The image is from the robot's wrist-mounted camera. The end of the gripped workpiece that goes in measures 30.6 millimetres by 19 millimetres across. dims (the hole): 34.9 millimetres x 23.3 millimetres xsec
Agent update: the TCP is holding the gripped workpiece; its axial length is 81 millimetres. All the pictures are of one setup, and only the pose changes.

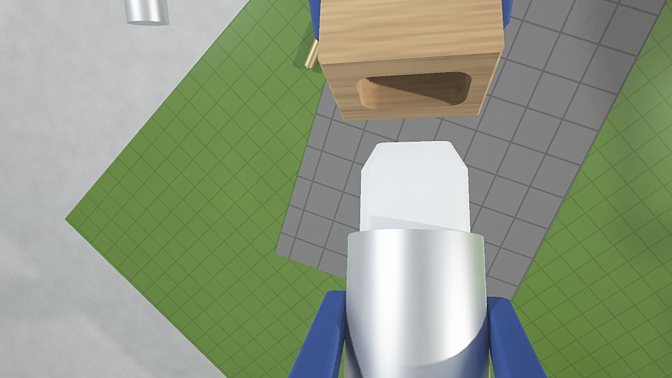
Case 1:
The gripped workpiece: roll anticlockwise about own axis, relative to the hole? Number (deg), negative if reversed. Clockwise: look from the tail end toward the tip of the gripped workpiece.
0
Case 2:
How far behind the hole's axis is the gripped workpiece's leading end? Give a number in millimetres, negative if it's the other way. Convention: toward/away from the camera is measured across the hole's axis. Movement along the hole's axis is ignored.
0.0
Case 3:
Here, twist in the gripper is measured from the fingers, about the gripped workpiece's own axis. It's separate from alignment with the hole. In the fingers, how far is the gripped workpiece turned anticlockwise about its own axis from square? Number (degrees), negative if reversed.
0
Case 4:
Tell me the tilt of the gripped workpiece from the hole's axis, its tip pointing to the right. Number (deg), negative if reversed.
0
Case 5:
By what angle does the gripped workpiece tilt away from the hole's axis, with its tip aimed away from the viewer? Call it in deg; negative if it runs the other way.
0
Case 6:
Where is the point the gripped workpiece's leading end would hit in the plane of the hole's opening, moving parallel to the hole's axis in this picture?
[412, 92]

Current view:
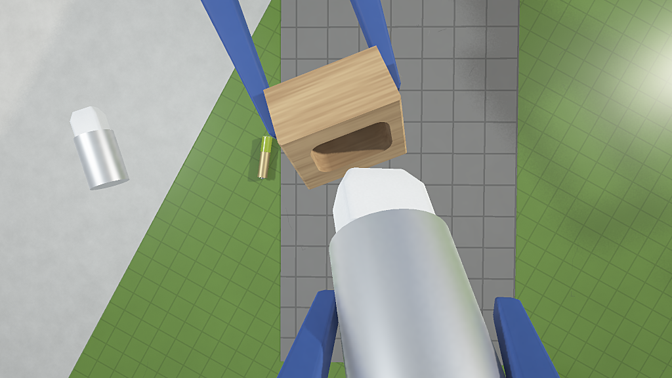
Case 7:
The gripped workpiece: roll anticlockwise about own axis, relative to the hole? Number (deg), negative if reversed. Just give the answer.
-25
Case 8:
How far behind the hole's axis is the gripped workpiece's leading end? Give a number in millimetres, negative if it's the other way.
-14.8
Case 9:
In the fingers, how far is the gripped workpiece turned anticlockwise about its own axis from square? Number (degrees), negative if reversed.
-18
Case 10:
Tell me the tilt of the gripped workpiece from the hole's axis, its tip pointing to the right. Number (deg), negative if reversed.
+6
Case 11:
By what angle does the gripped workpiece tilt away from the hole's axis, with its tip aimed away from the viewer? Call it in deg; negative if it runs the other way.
+15
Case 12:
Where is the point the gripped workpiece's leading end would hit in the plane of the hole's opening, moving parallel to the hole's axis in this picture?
[352, 127]

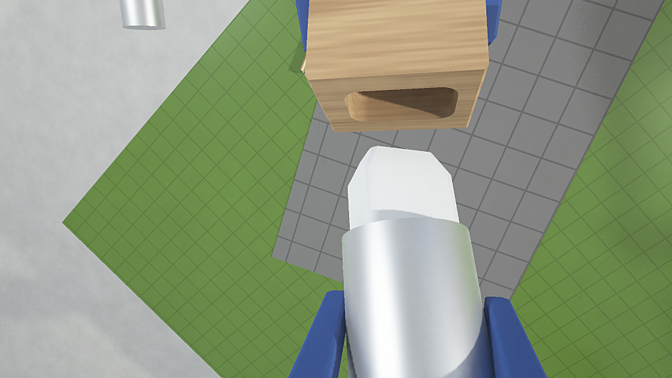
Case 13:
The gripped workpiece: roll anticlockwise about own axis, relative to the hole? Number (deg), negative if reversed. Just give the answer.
-27
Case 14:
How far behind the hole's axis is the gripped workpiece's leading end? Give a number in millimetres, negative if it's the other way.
+7.4
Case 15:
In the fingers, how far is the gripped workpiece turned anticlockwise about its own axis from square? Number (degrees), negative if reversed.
-26
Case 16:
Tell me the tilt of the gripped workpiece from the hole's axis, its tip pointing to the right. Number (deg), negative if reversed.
-6
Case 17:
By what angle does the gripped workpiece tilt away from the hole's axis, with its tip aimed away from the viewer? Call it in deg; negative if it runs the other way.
+11
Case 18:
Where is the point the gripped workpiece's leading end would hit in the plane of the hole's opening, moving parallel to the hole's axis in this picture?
[395, 115]

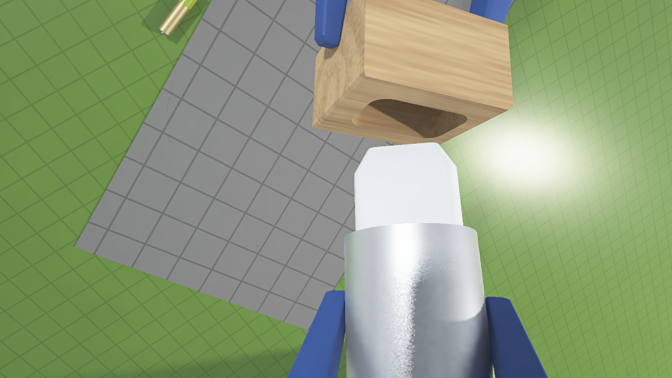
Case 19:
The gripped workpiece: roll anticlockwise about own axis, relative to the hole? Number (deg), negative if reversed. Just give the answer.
+32
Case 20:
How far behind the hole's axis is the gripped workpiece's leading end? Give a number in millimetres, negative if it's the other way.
-1.1
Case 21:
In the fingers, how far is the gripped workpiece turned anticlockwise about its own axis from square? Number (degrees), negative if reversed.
0
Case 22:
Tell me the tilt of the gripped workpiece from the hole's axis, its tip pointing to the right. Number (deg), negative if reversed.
-3
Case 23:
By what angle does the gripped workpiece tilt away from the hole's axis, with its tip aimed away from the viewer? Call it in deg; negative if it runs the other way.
+5
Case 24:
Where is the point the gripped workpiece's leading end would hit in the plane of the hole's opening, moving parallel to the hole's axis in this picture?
[403, 119]

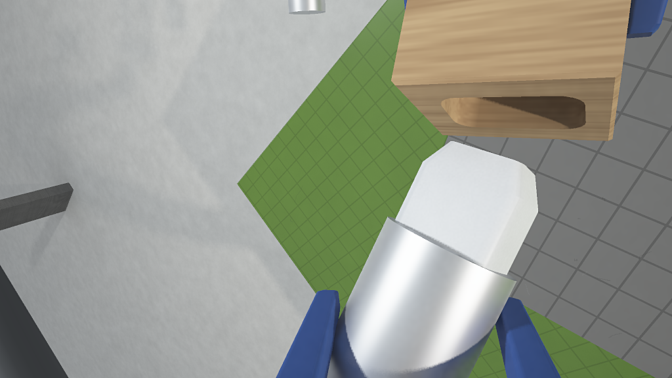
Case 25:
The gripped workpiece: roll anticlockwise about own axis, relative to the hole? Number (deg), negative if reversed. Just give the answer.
+9
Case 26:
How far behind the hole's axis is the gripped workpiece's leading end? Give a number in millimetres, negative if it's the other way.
+3.1
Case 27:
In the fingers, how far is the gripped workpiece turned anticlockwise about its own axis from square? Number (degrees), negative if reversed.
+32
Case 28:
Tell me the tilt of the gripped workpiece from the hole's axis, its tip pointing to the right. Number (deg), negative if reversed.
+16
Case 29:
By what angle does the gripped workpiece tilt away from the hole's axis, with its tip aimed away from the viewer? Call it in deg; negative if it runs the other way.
-4
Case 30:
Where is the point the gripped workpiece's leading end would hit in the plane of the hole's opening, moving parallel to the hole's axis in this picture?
[498, 116]

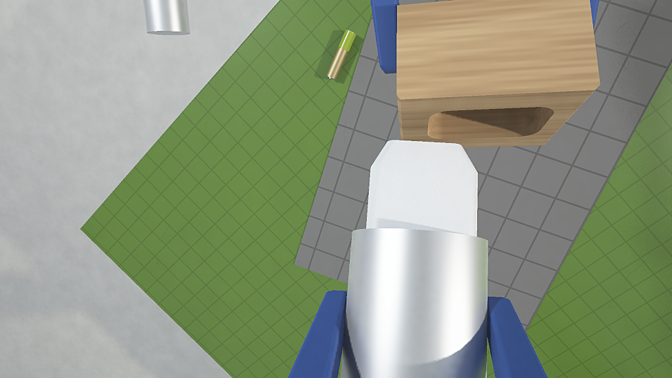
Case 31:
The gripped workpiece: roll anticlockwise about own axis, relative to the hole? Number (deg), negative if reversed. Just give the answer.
-6
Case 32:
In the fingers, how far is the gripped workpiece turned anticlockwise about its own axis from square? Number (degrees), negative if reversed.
-6
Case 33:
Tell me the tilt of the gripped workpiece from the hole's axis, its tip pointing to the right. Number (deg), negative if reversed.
+3
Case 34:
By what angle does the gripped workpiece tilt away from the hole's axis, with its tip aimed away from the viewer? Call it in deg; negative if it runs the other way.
0
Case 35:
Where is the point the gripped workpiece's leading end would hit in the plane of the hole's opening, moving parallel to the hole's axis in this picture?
[421, 124]

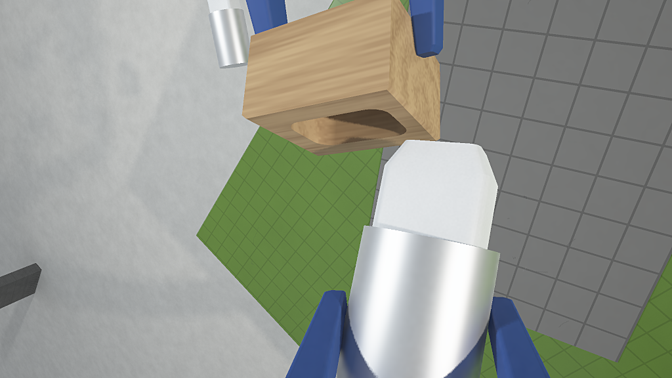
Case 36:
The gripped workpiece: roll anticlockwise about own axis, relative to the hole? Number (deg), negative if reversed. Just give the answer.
-2
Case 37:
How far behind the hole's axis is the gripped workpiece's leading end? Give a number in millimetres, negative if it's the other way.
-5.6
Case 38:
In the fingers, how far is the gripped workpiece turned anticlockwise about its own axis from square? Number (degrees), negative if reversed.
+19
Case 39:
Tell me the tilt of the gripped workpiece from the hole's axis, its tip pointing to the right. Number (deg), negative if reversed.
+10
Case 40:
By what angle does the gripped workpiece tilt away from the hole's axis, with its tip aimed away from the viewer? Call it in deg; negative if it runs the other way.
-5
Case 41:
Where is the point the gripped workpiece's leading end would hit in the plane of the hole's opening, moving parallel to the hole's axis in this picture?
[445, 122]

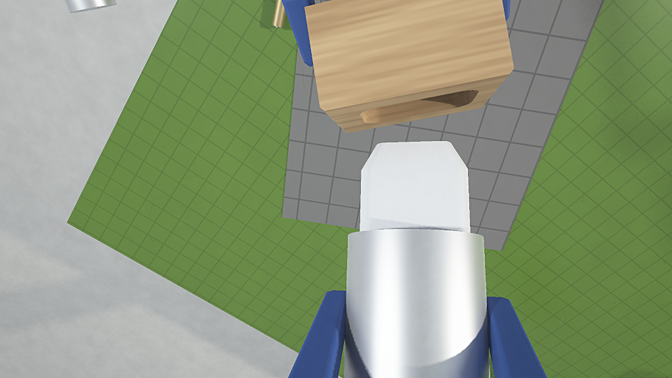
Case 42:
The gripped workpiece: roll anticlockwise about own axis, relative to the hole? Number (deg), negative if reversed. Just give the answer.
-1
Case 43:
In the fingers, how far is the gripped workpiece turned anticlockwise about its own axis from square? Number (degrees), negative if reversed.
0
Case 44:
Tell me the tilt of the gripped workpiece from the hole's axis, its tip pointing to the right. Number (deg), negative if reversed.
+8
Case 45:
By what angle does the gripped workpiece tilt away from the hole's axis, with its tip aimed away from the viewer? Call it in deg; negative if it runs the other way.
+13
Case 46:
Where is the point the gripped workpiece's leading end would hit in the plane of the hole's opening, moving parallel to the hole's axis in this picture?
[406, 110]
